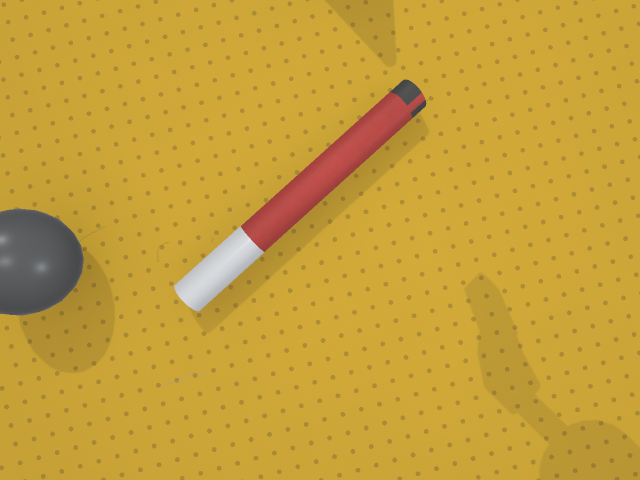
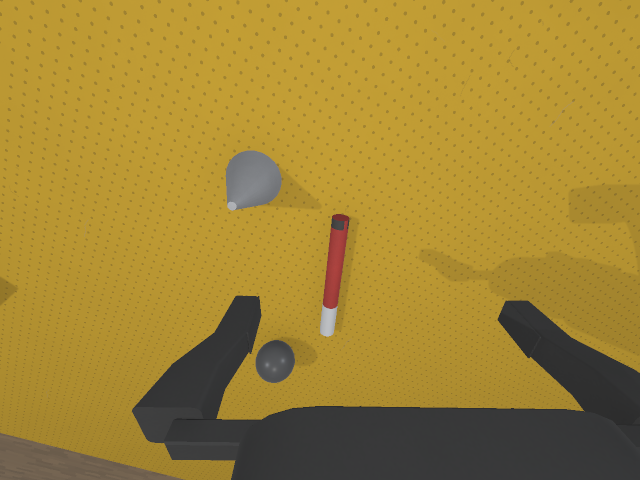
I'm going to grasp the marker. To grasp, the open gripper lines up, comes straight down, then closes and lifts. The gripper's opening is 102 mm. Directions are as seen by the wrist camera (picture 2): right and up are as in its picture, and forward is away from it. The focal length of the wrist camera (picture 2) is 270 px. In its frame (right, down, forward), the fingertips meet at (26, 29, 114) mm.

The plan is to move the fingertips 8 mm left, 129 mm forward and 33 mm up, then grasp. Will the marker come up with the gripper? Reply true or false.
false
